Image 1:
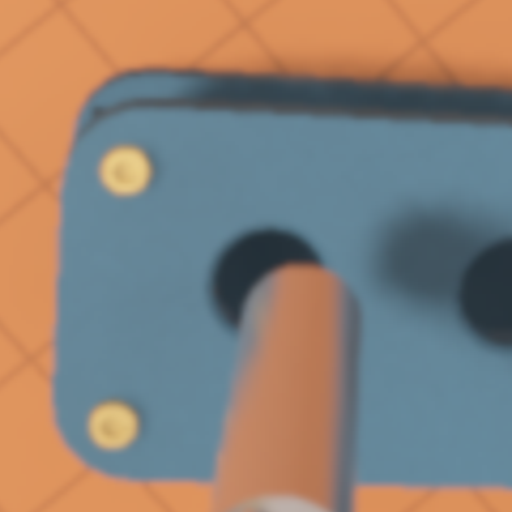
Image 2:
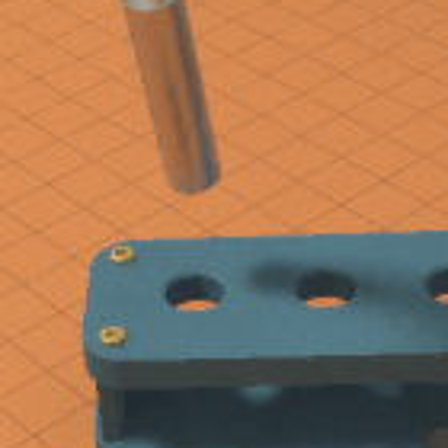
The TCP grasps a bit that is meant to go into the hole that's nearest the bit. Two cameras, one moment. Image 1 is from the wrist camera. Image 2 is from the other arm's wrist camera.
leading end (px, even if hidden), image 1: (303, 316)
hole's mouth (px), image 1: (270, 286)
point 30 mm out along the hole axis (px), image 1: (295, 384)
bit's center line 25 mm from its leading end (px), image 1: (287, 468)
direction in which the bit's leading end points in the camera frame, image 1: [-0.04, -0.33, 0.94]
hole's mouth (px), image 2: (194, 290)
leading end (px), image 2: (194, 178)
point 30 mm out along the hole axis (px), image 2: (183, 138)
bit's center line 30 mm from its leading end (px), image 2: (160, 30)
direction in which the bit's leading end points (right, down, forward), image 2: [0.18, 0.62, 0.77]
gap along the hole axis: 21 mm
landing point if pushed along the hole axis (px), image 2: (202, 280)
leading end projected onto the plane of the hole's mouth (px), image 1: (285, 256)
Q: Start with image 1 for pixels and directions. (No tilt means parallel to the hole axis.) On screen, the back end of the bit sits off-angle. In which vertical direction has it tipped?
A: Down
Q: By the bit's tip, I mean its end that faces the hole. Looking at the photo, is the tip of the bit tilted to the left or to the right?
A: To the right.
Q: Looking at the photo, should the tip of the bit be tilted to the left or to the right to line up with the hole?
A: To the left.
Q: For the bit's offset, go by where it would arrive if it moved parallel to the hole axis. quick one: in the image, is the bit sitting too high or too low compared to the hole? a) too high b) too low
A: a
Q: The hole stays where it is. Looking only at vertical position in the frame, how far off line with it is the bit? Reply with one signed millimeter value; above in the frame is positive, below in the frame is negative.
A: +3 mm
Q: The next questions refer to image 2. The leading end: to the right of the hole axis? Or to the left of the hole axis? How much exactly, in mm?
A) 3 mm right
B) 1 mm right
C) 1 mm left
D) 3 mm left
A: B
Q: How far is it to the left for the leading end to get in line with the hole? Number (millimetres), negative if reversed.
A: +1
